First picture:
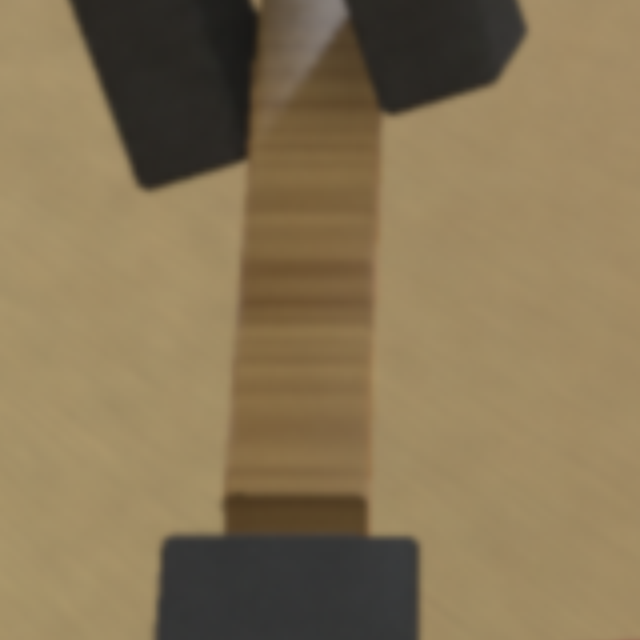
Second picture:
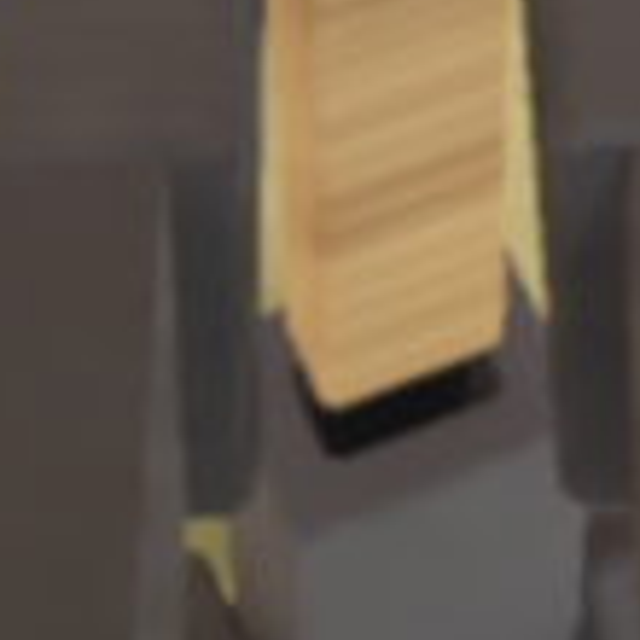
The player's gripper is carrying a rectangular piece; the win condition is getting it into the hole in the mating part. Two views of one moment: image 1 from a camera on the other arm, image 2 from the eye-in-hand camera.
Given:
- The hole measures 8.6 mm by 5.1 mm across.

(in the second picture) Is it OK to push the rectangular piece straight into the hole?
Yes. It's lined up and straight, so guide it straight in.
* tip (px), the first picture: (296, 521)
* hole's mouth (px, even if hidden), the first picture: (292, 593)
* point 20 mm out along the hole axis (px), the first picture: (303, 339)
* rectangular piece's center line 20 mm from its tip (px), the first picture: (309, 277)
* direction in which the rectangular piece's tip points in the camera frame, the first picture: [-0.05, 0.80, -0.59]
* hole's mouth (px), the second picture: (396, 380)
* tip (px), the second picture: (394, 324)
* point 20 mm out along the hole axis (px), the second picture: (391, 168)
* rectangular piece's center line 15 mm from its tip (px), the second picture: (392, 160)
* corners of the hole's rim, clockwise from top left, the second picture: (284, 365), (463, 295), (509, 394), (328, 467)
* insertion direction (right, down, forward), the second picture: [0.01, 0.59, 0.80]
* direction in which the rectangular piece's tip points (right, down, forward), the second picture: [0.00, 0.60, 0.80]
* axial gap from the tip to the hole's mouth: 5.4 mm
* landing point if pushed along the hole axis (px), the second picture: (395, 378)
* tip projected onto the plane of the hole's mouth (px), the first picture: (292, 594)
